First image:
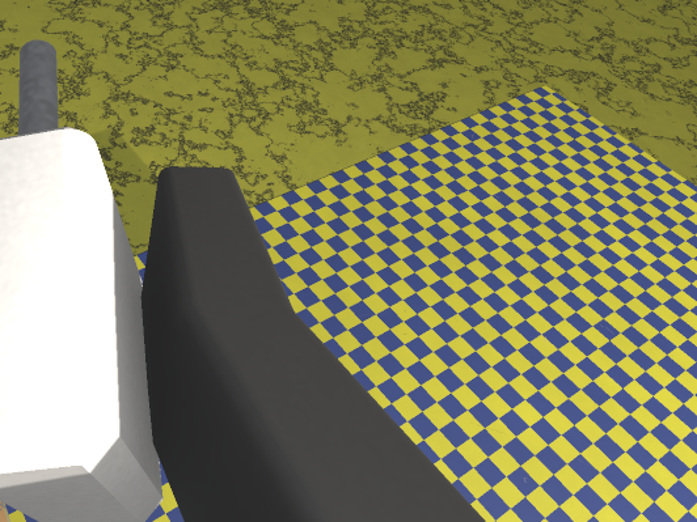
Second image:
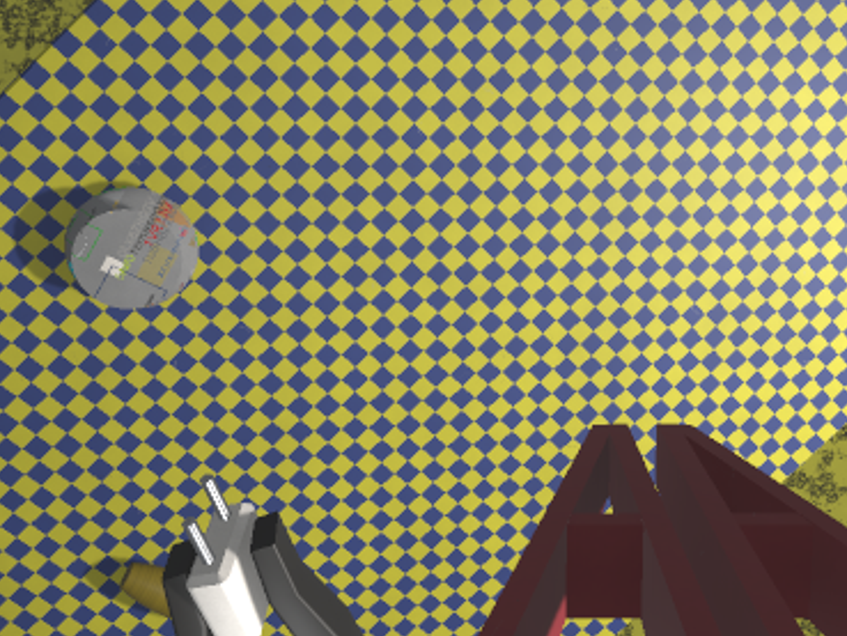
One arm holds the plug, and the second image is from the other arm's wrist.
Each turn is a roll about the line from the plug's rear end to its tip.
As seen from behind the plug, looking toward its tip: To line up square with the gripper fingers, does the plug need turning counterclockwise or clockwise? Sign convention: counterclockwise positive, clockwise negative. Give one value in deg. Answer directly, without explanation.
-15
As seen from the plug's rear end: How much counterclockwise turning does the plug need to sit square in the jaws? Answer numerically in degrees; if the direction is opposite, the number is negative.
-15
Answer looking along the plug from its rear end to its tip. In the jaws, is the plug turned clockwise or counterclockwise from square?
counterclockwise
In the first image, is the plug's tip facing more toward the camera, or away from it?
away
